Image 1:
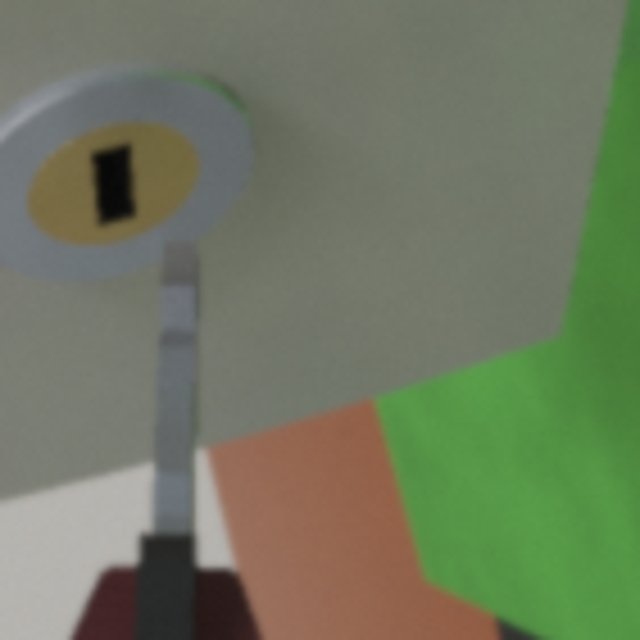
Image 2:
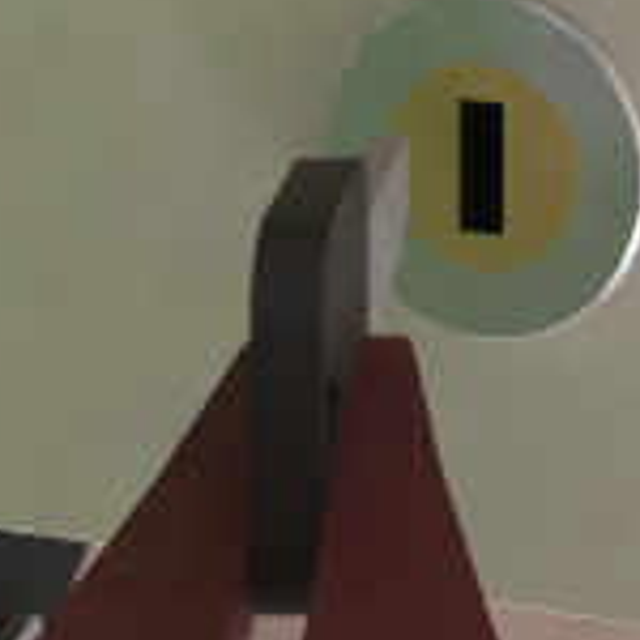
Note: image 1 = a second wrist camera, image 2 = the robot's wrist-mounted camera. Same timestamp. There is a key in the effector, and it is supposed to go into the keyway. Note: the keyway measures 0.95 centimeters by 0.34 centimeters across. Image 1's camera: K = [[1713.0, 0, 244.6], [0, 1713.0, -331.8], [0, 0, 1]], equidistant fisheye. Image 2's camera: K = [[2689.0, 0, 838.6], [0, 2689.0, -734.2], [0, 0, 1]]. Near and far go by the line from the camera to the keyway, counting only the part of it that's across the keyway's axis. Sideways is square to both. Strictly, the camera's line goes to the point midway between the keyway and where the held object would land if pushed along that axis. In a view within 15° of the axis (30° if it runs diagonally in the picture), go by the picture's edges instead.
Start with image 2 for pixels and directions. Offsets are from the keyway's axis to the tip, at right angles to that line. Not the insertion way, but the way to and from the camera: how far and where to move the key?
2.1 mm closer to the camera

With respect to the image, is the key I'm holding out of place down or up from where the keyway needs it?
up

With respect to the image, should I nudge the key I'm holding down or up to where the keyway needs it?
down

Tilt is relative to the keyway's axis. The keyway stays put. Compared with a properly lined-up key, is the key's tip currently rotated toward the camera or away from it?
The tip is rotated 18° away from the camera.

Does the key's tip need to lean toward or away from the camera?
It needs to lean toward the camera.

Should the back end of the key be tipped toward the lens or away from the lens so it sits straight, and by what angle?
Away from the lens, 18°
